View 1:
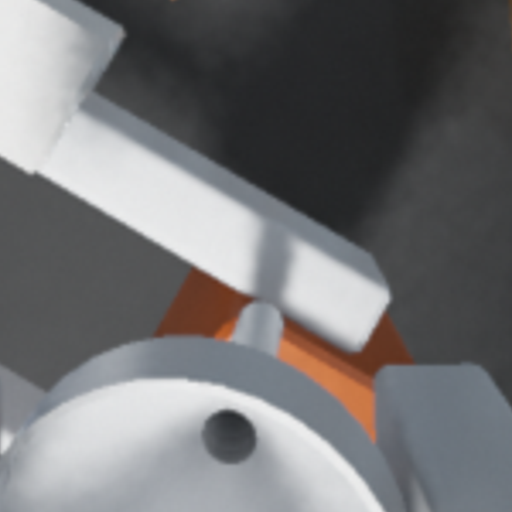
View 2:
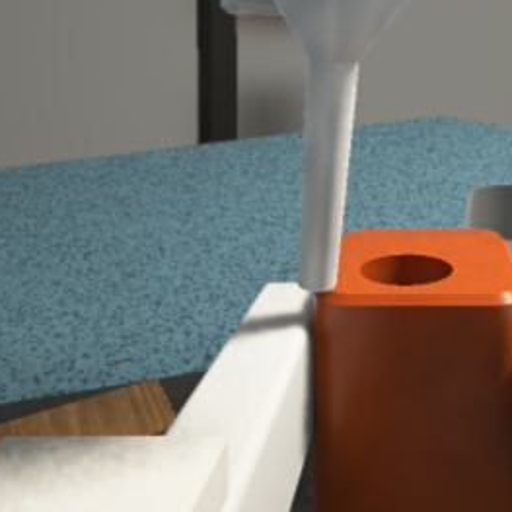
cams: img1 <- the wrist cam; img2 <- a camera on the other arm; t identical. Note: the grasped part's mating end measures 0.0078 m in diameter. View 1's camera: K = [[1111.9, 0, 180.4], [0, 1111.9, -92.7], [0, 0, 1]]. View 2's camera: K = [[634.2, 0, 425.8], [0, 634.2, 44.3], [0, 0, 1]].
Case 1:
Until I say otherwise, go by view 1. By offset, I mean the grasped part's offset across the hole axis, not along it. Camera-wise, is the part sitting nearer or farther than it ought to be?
nearer
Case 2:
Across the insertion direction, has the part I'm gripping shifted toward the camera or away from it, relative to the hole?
It has shifted toward the camera.
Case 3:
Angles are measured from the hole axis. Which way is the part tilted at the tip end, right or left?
Right
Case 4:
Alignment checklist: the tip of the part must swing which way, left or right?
left
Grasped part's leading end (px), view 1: (261, 323)
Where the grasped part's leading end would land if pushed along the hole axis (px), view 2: (316, 286)
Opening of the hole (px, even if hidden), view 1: (262, 437)
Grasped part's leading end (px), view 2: (316, 282)
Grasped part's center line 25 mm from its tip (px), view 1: (240, 395)
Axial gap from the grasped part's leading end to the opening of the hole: 0.7 mm
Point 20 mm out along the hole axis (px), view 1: (272, 507)
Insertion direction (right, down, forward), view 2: [0.00, 1.00, -0.02]
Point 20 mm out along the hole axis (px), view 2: (406, 153)
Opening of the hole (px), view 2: (406, 268)
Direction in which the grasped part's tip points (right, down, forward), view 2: [-0.09, 0.99, 0.12]
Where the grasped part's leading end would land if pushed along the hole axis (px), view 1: (260, 321)
